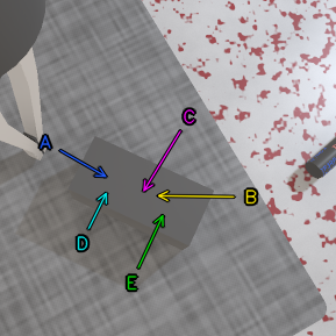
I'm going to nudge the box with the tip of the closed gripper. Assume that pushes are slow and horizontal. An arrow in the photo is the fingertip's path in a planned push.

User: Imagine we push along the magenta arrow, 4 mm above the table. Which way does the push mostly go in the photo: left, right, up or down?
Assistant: down

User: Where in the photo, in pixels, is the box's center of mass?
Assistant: [140, 194]

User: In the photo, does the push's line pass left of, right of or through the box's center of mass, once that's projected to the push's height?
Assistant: Through it

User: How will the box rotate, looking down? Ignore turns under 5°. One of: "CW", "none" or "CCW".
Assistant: none
